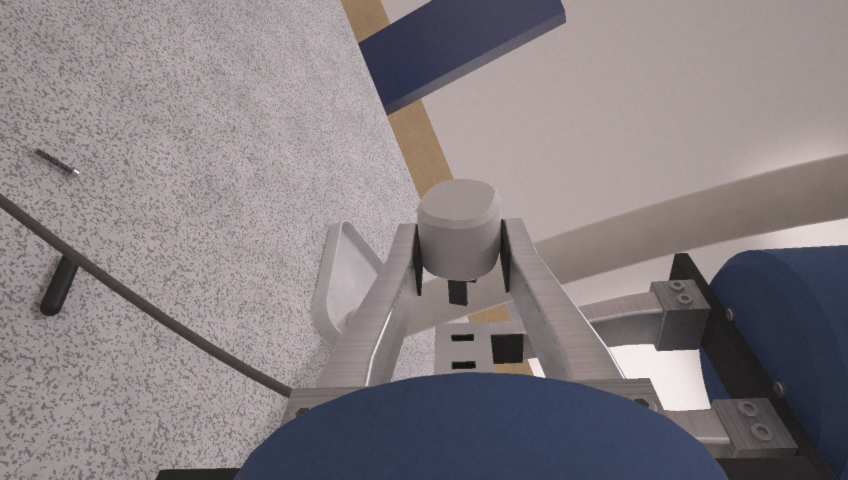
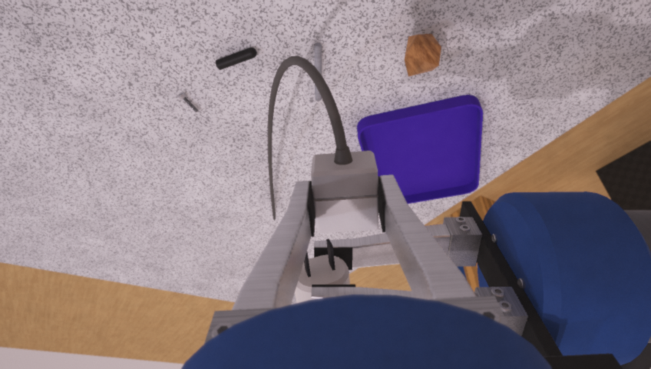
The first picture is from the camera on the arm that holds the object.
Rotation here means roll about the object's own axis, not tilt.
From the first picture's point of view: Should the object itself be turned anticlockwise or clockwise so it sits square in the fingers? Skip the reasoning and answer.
Anticlockwise
